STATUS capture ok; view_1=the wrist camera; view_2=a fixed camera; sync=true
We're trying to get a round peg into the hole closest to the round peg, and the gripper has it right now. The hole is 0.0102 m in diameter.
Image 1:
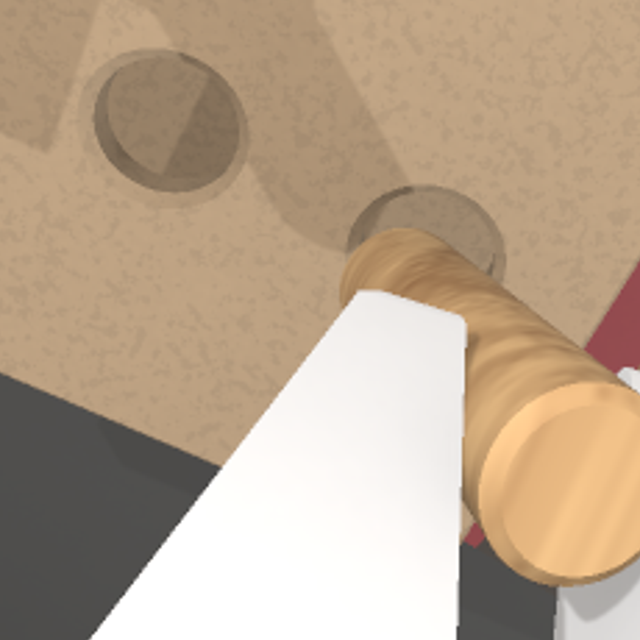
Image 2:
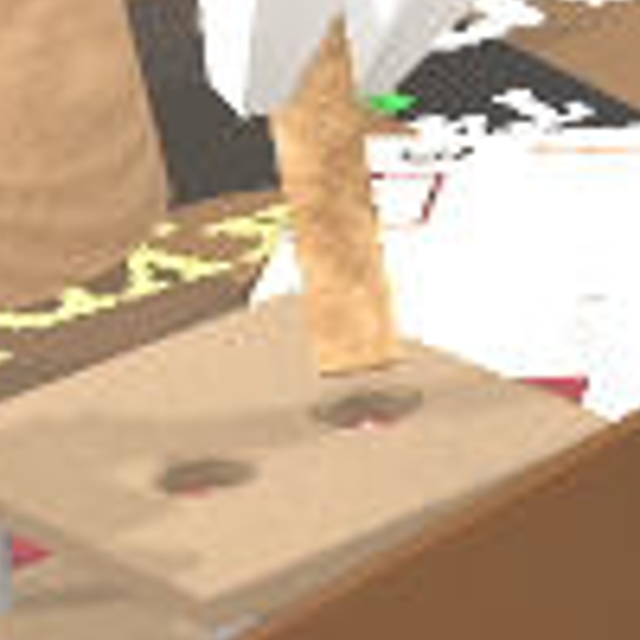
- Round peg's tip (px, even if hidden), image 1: [401, 287]
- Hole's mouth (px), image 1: [426, 259]
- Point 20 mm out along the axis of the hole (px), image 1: [397, 391]
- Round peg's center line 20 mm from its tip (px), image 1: [466, 358]
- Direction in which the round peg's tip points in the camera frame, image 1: [-0.36, -0.16, 0.92]
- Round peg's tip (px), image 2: [359, 372]
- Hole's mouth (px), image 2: [366, 404]
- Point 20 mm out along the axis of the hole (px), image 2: [345, 224]
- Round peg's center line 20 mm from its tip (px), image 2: [326, 179]
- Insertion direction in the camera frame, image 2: [0.12, 0.88, 0.46]
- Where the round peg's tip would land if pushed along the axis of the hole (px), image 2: [364, 410]
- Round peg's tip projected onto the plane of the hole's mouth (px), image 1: [407, 263]
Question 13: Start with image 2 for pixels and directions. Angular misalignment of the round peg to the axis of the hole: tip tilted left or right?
Right
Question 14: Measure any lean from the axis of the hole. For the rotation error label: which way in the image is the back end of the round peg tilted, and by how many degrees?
Left, 3°
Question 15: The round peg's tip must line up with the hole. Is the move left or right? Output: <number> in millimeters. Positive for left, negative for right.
-0.3
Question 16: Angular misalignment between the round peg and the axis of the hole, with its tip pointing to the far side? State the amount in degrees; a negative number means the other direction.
-21
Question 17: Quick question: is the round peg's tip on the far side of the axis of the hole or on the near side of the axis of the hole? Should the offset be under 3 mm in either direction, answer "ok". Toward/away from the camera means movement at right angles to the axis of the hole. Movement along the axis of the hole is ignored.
ok
